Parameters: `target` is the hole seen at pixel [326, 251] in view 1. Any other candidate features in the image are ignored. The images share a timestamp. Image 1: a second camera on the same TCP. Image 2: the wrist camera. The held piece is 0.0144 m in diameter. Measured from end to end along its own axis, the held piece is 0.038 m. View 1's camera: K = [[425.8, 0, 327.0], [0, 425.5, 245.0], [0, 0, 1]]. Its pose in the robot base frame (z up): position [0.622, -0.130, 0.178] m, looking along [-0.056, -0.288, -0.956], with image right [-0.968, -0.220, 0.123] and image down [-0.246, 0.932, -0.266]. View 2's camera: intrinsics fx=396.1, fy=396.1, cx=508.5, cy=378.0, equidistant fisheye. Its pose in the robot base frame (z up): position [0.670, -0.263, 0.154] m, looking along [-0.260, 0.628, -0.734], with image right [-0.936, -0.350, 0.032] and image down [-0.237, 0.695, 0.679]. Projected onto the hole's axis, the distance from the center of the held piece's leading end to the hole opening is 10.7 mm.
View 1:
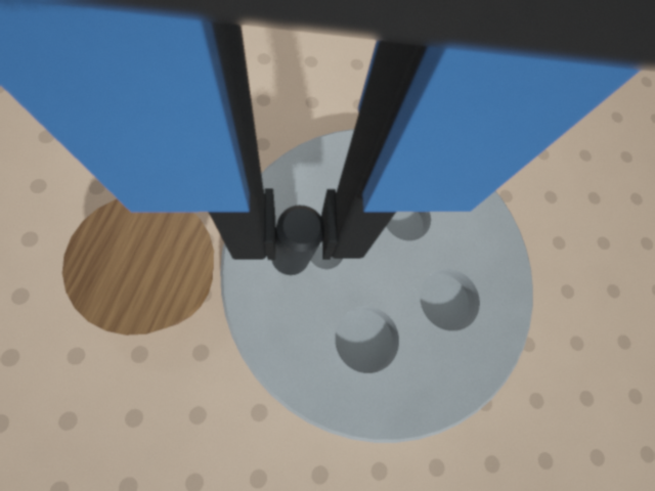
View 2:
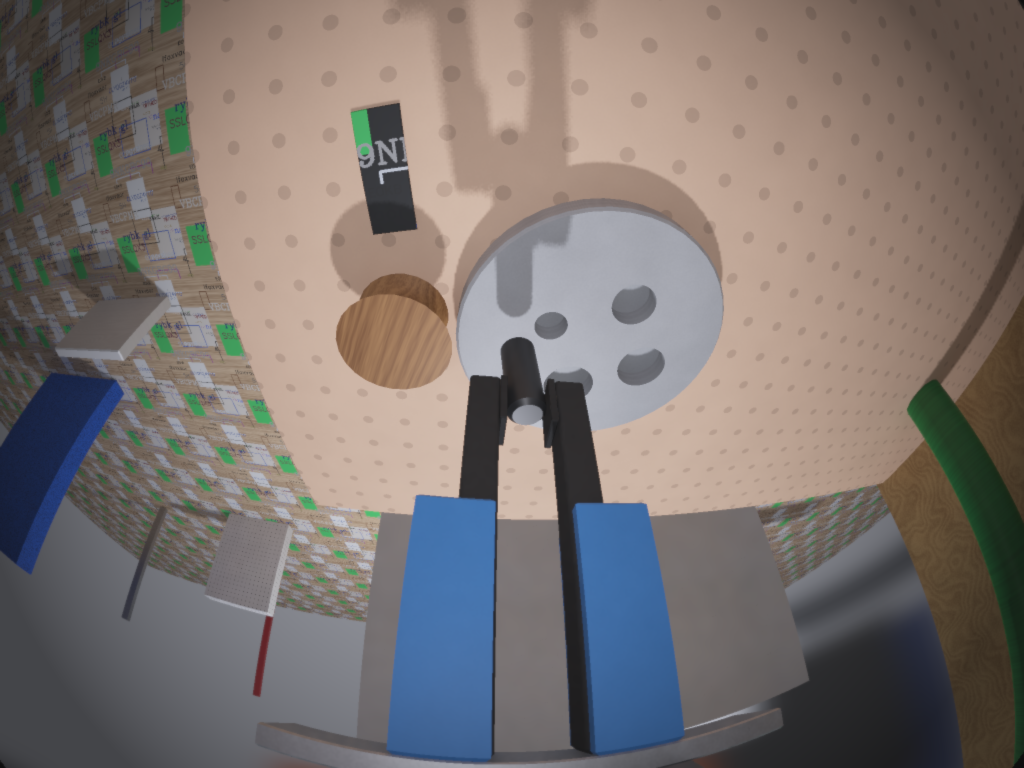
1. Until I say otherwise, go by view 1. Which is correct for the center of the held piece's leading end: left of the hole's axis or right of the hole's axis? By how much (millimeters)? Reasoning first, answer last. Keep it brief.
Tip at (290,257), hole at (326,251)
Gap along the axis ≈ 10.7 mm
Pushed straight in, it lands at (289,263)
Its miss has a component of 37.0 px left
Scale that way ≈ 2.49 px/mm
Offset = 37.0 / 2.49 = 14.9 mm
Answer: 14.9 mm left
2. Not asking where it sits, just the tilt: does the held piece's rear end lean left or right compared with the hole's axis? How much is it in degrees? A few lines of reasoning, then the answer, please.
Tip at (290,257)
30 mm back along its center line: (298,234)
If it were straight, that would be at (293,234)
The difference has a component of 5.0 px right
At about 3.27 px/mm, that's 5.0 / 3.27 = 1.5 mm
Its rear end leans asin(1.5 / 30) = 3° that way, so its tip points left
Answer: 3 degrees right
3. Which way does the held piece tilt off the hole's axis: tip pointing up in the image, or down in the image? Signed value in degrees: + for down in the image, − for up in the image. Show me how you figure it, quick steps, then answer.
Tip at (290,257)
30 mm back along its center line: (298,234)
If it were straight, that would be at (293,234)
The difference has a component of 0.1 px up in the image
At about 3.12 px/mm, that's 0.1 / 3.12 = 0.0 mm
Its rear end leans asin(0.0 / 30) = 0° that way
Answer: 0
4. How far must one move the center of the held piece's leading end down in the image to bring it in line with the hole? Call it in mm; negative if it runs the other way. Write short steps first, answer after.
Tip at (290,257), hole at (326,251)
Gap along the axis ≈ 10.7 mm
Pushed straight in, it lands at (289,263)
Its miss has a component of 13.7 px down in the image
Scale that way ≈ 2.42 px/mm
Offset = 13.7 / 2.42 = 5.7 mm
Answer: -5.7
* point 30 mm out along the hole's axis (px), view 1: (336,228)
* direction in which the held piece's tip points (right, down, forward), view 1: [-0.17, 0.26, 0.95]
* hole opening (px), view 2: (551,326)
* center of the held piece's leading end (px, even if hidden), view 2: (517,348)
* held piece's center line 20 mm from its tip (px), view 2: (522,380)
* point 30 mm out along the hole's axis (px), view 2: (559,371)
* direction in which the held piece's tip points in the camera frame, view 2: [-0.08, -0.68, 0.73]
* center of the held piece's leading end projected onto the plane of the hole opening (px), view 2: (515,333)
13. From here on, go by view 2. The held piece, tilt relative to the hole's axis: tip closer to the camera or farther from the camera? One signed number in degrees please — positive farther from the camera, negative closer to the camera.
-1
